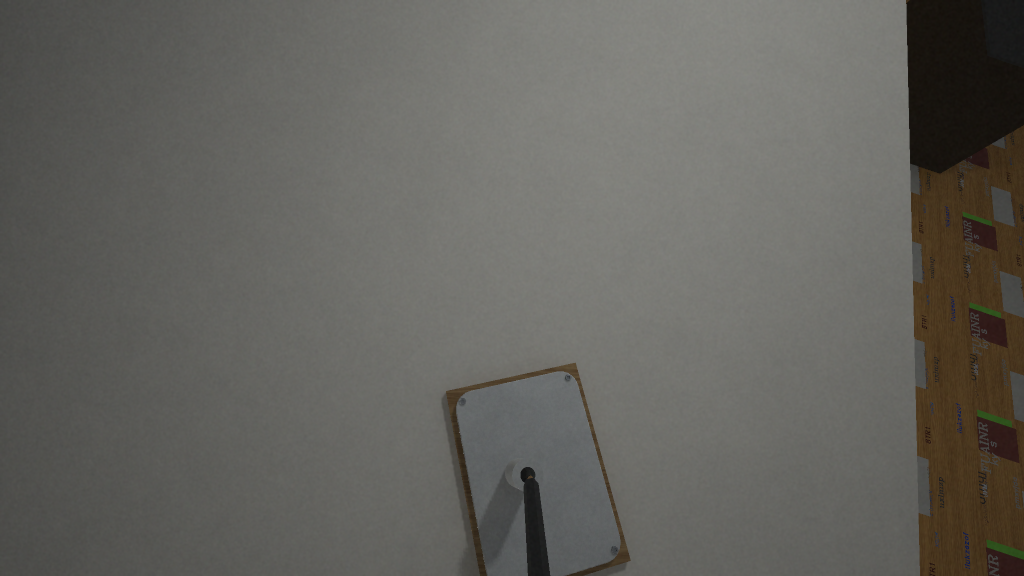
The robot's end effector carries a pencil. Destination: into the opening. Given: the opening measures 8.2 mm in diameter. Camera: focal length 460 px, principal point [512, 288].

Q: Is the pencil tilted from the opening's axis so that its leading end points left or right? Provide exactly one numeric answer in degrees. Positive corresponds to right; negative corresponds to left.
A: 7
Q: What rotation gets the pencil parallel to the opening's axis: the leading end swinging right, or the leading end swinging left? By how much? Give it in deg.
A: 7 degrees left
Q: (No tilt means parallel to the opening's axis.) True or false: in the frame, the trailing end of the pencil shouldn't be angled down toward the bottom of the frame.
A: True
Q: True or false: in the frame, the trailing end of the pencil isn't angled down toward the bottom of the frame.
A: False
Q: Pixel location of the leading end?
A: [530, 475]
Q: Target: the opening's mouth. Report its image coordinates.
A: [527, 475]
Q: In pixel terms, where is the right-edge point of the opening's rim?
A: [535, 475]
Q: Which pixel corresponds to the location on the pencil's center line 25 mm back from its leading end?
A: [532, 498]
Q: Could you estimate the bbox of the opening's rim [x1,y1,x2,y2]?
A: [520, 466, 535, 483]
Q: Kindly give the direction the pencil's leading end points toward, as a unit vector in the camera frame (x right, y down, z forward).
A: [0.00, -0.01, 1.00]
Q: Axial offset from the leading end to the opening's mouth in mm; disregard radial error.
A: Hard to tell from nearly end-on: probably 0 to 12 mm. A look from the side would settle it.
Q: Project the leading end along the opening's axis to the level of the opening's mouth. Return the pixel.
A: [528, 475]
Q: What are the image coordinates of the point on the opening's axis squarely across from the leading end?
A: [529, 475]
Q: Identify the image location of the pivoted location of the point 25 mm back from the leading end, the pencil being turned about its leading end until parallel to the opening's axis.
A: [538, 477]
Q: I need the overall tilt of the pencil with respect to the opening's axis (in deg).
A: 22
